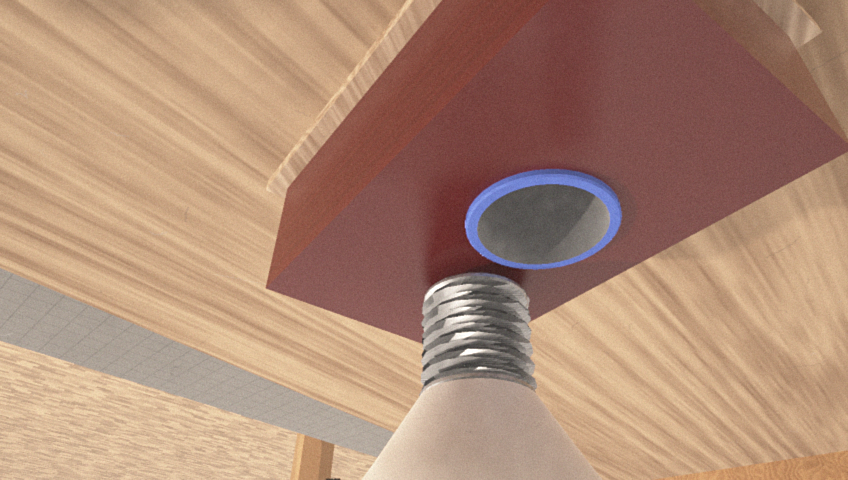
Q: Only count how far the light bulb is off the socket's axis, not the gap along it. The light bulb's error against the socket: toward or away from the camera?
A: Away
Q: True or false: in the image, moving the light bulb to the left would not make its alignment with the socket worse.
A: False
